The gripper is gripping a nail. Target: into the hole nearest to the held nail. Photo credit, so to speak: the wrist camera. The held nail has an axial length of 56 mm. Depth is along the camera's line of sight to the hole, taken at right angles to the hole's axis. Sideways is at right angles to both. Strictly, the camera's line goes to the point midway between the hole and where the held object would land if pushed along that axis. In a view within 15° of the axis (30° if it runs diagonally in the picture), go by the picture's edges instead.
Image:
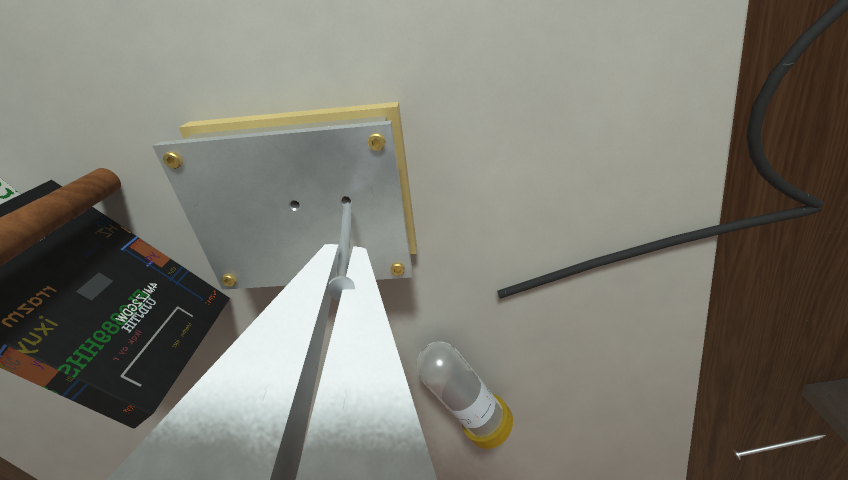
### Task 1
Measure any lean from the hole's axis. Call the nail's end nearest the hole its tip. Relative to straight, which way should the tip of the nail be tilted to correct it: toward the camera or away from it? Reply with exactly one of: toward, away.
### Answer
toward
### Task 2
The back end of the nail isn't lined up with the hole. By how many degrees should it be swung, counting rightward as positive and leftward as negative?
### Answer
-7°
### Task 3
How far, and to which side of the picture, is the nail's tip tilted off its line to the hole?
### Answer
7° to the left
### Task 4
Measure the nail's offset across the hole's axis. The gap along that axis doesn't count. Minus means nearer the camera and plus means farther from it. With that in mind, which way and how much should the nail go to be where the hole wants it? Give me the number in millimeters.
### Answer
+1.0 mm
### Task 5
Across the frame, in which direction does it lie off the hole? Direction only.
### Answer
right
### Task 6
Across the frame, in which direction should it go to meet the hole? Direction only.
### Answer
left
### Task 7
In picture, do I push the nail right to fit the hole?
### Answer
No
